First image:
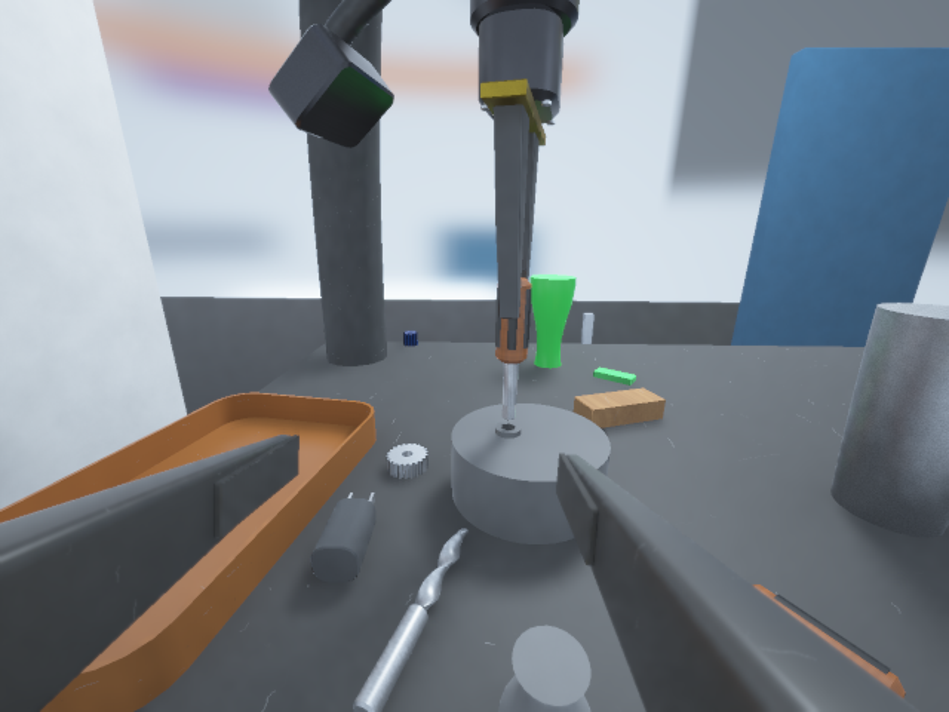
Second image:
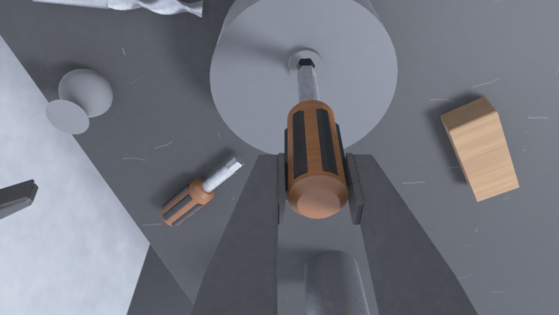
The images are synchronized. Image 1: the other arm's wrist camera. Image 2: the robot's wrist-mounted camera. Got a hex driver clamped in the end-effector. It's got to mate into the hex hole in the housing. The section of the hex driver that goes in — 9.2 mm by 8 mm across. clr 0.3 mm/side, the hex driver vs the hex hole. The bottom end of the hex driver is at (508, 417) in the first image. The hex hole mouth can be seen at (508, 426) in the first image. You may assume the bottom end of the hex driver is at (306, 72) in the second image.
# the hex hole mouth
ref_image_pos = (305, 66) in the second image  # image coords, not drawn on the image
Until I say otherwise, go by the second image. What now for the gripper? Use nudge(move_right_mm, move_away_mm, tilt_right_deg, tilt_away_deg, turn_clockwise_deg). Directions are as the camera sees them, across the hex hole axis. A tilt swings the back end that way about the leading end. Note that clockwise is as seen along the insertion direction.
nudge(-0.1, 0.0, 0, 0, -3)
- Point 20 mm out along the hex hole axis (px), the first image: (509, 398)
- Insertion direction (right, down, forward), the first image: [-0.01, 0.95, 0.30]
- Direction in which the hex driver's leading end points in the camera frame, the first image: [-0.01, 0.95, 0.31]
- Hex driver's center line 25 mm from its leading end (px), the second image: (308, 99)
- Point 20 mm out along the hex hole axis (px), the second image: (307, 85)
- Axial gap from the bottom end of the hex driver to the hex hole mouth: 6.7 mm
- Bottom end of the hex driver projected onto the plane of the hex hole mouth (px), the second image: (305, 66)
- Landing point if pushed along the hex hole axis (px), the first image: (508, 426)
